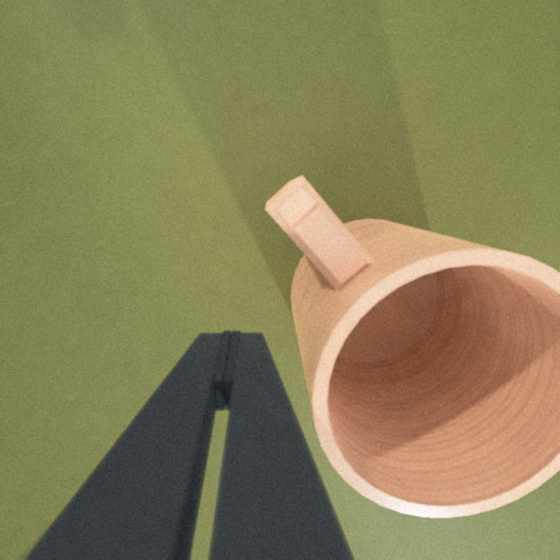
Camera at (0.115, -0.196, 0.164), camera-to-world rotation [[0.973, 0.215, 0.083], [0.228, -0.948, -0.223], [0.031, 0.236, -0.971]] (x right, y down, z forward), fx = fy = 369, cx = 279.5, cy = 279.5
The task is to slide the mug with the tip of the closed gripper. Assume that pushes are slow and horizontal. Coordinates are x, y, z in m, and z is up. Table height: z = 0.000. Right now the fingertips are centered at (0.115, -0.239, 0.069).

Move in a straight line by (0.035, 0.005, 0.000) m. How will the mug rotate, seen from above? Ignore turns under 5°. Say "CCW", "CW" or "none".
none

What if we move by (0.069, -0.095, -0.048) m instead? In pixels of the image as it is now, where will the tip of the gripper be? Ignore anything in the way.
(344, 513)

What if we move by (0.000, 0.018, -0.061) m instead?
(254, 248)
